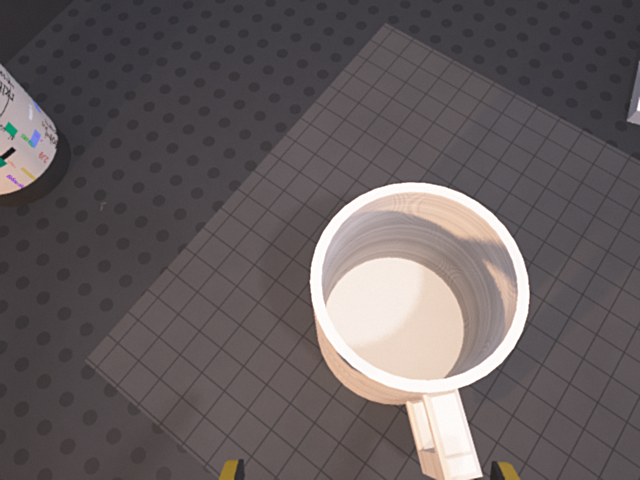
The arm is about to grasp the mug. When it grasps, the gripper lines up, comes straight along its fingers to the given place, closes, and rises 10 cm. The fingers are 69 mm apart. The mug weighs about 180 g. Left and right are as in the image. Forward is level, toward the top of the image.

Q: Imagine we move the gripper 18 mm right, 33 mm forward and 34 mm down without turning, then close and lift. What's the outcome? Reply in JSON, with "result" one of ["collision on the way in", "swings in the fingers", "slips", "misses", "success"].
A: {"result": "success"}

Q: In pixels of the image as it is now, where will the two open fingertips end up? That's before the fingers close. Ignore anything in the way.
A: (311, 363) and (499, 363)
